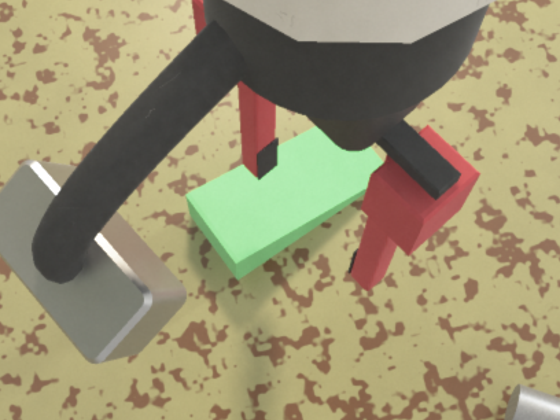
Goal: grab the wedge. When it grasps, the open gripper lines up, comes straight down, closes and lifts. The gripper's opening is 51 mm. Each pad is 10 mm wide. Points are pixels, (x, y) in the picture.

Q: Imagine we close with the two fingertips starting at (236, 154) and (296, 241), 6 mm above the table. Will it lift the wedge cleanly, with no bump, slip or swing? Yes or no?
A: Yes
